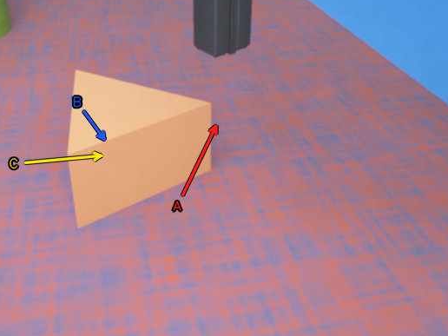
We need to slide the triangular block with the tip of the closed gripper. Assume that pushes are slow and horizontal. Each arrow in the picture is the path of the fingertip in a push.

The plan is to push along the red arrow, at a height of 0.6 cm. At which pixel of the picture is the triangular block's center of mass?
(121, 139)

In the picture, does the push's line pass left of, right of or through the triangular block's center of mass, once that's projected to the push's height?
Right of it

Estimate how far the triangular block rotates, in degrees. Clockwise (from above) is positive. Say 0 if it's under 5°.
-31
